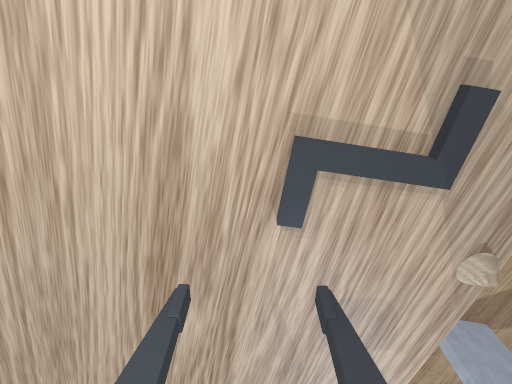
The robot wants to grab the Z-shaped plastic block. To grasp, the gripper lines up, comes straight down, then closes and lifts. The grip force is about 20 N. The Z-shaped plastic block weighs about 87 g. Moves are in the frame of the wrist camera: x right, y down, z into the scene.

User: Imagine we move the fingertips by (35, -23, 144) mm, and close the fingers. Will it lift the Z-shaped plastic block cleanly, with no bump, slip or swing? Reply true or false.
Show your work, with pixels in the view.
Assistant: Open fingertips: (258, 216) and (318, 217)
Their height above the table: 8 mm
Way in: clear.
The fingers overlap it by 5 mm from their tips.
Width at the pads: 26 mm
Once gripped, the pads press on it about 10° from head-on.
Weight: about 87 g
Center of mass: (373, 163), 94 mm horizontally from the middle of where it's gripped
The pads can hold that.
Answer: true
